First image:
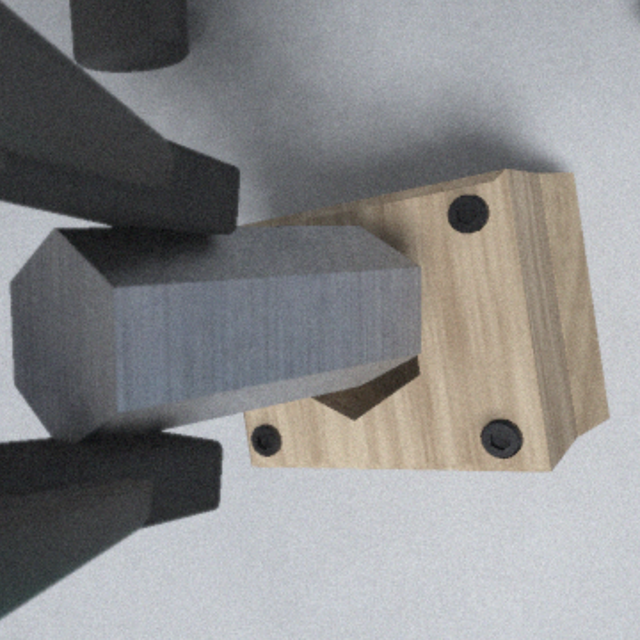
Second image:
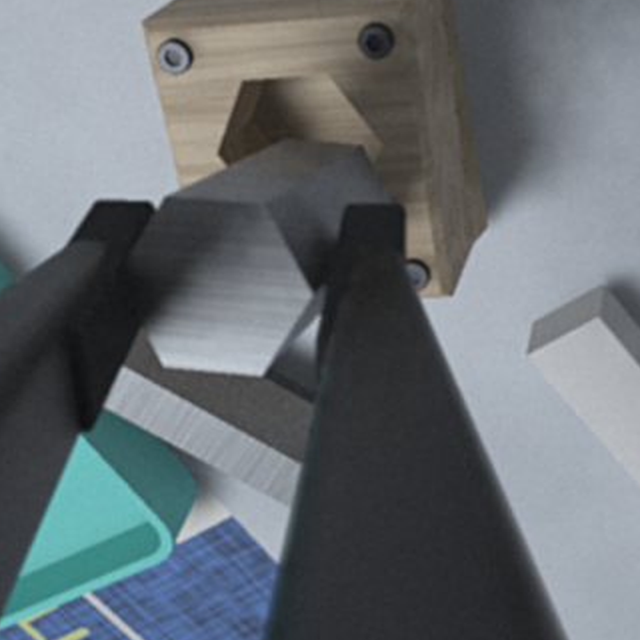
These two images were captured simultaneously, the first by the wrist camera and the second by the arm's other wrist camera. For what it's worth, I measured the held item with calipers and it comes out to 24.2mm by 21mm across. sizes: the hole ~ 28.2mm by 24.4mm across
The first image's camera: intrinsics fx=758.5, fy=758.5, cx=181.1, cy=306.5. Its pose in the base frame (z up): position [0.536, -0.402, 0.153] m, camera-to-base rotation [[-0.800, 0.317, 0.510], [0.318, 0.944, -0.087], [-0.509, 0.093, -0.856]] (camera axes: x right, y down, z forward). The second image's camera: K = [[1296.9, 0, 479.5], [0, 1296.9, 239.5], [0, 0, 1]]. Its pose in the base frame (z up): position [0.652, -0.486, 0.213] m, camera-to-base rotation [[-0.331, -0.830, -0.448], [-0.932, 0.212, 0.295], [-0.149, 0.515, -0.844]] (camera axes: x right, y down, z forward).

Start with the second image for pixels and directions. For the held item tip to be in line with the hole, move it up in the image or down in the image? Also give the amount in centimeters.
Up, 0.66 cm
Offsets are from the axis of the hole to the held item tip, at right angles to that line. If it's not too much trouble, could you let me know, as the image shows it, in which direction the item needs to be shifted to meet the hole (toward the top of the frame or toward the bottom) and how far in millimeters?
Toward the top of the frame, 6.6 mm
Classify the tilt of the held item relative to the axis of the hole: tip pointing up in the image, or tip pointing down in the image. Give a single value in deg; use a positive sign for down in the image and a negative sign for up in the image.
+13
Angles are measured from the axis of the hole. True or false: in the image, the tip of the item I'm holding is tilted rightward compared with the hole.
False
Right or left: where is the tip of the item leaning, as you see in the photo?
left
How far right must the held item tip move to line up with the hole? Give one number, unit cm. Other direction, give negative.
-0.58
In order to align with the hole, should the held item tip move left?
Yes
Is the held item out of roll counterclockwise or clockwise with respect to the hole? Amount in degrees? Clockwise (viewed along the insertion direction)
Clockwise, 8 degrees
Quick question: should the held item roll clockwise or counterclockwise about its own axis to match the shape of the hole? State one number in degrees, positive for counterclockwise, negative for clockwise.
+8
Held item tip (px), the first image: (359, 306)
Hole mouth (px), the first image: (341, 336)
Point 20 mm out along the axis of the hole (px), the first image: (281, 355)
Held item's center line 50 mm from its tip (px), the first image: (76, 339)
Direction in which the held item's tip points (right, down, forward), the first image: [0.76, -0.07, 0.64]
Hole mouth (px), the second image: (298, 149)
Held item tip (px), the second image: (322, 207)
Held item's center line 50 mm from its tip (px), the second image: (219, 282)
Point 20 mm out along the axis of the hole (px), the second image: (258, 197)
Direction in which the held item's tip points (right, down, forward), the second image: [0.13, -0.21, 0.97]
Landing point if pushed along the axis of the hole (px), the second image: (335, 189)
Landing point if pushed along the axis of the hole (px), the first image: (378, 301)
